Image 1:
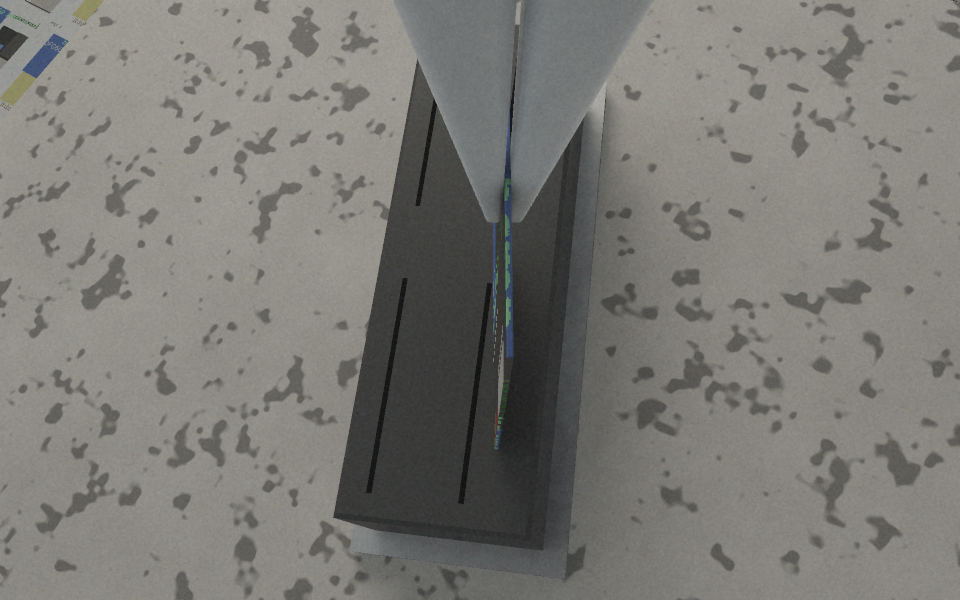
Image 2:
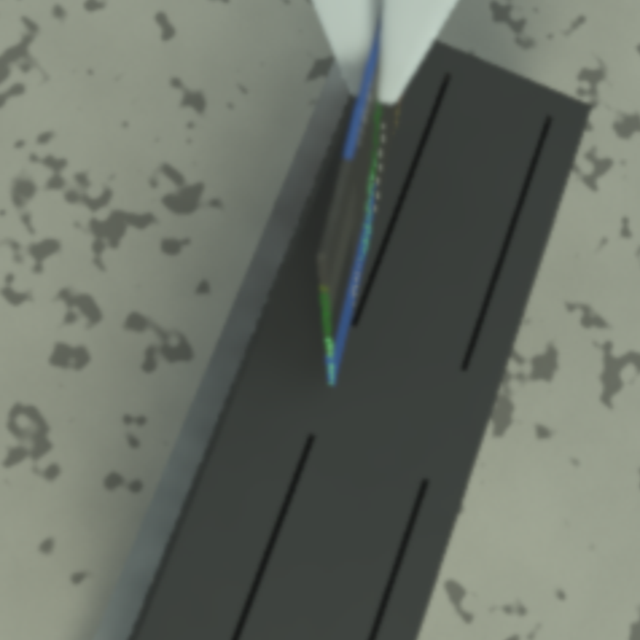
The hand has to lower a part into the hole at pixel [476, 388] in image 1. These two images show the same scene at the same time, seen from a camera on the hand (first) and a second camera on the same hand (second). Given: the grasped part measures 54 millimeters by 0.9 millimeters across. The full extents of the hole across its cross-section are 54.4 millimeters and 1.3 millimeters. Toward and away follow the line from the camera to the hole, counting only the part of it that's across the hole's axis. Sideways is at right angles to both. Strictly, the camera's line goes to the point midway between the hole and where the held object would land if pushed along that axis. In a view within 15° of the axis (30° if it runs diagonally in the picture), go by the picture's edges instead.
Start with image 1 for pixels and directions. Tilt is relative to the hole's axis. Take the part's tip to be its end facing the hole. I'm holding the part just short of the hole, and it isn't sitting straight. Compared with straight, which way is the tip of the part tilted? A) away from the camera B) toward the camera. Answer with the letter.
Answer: A
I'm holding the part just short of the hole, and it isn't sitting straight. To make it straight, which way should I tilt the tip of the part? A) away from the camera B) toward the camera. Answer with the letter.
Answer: B
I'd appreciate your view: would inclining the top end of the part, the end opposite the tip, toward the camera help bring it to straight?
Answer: No
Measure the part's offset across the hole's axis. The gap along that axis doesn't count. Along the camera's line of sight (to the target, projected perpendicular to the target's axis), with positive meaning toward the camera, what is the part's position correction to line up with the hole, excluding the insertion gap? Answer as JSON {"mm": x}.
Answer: {"mm": 8}
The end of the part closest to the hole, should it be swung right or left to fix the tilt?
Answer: It should be swung right.
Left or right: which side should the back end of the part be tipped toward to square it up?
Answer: Left
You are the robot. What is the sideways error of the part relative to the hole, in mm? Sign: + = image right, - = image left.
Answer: +10 mm
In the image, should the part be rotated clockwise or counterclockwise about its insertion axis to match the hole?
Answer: clockwise
